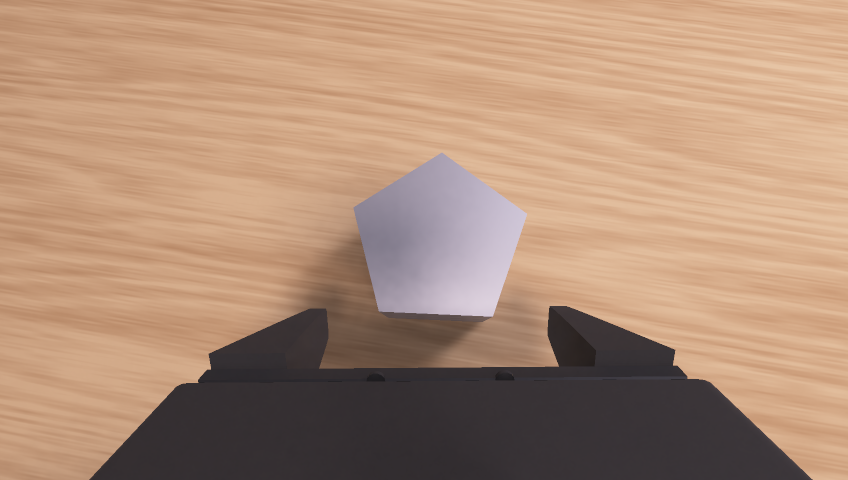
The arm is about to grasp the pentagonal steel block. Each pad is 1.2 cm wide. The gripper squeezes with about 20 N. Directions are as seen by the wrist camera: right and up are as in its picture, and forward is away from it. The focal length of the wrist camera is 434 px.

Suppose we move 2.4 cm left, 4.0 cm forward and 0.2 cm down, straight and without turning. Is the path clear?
No.

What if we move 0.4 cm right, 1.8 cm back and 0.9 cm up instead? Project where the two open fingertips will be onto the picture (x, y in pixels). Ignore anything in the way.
(328, 307) and (576, 305)

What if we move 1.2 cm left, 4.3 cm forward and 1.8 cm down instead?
(321, 343) and (497, 341)

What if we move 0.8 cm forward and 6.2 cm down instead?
(330, 471) and (541, 470)
